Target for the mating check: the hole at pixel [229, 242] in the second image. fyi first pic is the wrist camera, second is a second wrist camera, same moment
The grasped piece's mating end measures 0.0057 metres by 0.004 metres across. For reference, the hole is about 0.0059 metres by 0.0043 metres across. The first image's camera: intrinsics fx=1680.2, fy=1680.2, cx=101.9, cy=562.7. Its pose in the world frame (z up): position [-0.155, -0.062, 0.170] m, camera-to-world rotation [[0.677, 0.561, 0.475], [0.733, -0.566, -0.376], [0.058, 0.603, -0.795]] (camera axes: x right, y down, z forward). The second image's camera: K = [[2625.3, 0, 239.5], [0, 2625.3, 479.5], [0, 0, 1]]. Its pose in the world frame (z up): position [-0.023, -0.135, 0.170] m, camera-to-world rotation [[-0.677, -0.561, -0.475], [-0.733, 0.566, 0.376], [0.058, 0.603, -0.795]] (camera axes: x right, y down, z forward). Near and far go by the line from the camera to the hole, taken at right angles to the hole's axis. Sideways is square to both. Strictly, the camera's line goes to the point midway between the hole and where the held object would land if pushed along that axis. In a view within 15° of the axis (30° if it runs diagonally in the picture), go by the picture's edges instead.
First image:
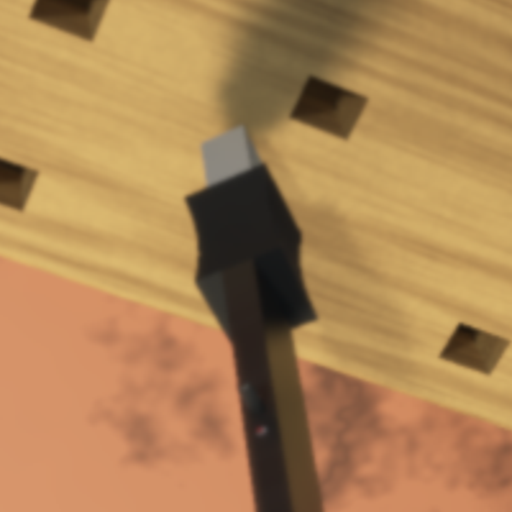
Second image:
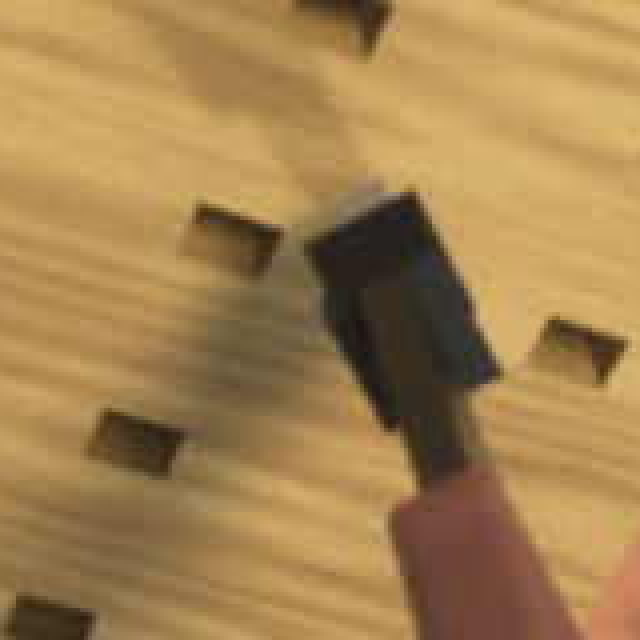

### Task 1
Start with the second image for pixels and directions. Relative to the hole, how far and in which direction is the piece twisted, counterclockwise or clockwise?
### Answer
It's twisted 41° clockwise.

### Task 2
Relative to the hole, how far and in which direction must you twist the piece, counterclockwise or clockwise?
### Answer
Twist it 41° counterclockwise.

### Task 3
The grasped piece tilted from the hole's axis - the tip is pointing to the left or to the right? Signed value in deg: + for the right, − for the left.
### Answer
-2

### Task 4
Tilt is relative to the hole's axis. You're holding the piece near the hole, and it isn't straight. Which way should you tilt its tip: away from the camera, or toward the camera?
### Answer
toward

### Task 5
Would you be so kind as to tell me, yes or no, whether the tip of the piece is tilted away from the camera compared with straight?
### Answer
Yes

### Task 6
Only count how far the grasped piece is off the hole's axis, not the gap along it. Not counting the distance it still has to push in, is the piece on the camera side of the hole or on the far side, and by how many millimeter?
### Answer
On the camera side, 1.6 mm.

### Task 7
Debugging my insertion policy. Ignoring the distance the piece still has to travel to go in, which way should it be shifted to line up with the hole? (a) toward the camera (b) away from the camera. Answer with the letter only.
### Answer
b
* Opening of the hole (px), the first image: (328, 108)
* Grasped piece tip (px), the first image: (234, 156)
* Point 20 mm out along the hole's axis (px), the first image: (370, 206)
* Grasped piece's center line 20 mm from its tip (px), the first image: (258, 308)
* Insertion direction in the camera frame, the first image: [-0.06, -0.60, 0.80]
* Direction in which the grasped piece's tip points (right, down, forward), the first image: [-0.05, -0.76, 0.65]
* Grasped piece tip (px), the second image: (373, 230)
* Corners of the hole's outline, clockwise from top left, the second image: (198, 201), (285, 229), (259, 283), (173, 255)
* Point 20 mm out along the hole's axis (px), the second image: (248, 428)
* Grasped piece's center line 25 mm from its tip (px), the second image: (426, 385)
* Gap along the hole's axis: 3.5 mm
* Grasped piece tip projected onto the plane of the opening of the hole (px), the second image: (367, 200)
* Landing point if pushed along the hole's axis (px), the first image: (229, 140)

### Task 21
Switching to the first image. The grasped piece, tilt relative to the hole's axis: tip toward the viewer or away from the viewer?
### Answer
Toward

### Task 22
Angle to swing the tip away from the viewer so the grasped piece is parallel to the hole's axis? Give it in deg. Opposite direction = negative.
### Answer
11

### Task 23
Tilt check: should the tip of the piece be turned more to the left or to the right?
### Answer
left

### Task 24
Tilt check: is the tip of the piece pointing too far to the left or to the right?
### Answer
right
